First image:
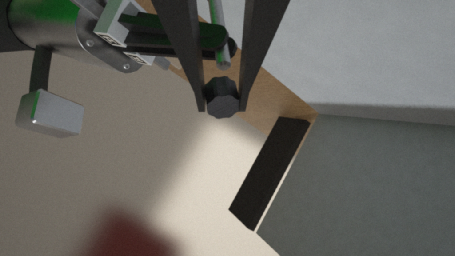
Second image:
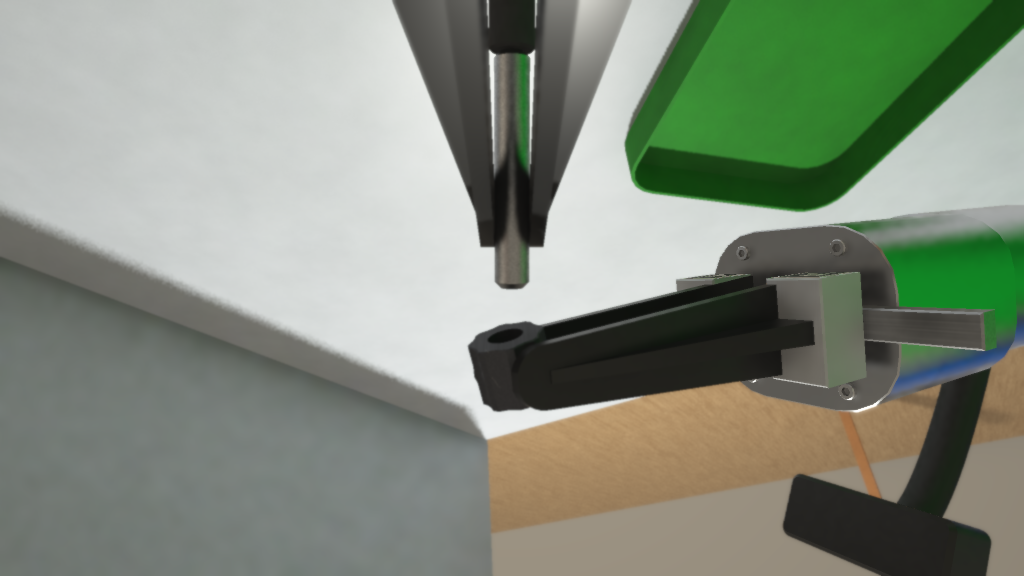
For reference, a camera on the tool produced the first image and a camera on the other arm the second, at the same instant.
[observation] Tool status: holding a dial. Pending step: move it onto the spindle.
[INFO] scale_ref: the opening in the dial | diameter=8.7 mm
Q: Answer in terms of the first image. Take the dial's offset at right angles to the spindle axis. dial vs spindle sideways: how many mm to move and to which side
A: 4 mm, right
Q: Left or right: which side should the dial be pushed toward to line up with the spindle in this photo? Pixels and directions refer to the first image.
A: right
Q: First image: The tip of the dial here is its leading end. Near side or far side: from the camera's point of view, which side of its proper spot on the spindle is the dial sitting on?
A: Far side
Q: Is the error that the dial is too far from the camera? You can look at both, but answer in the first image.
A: Yes
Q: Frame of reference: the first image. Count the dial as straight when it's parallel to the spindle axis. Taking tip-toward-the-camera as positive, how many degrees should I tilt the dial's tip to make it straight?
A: 15.4 degrees
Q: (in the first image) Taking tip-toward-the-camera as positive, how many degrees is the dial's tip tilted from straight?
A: -15.4 degrees
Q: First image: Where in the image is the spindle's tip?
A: [224, 67]
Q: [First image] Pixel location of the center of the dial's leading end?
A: [220, 88]
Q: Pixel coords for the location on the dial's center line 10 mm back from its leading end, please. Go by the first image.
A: [222, 100]
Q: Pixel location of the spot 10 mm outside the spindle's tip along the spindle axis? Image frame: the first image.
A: [226, 82]
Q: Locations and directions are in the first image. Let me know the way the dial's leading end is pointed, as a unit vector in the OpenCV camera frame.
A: [-0.14, -0.78, 0.61]
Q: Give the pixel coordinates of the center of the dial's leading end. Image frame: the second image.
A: [505, 335]
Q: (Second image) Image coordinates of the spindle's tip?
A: [512, 288]
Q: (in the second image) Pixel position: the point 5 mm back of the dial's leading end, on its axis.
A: [510, 355]
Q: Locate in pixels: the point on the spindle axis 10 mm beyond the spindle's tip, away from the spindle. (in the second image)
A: [512, 328]
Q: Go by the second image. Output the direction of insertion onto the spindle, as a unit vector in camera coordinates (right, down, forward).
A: [0.00, -0.99, -0.13]
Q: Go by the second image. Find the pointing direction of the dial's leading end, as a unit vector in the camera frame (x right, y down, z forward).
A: [-0.23, -0.94, -0.26]
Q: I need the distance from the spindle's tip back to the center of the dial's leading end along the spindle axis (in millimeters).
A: 11
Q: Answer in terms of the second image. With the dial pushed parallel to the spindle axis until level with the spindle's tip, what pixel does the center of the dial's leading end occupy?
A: [505, 290]
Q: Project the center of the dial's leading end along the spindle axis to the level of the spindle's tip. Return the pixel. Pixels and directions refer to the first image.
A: [218, 72]
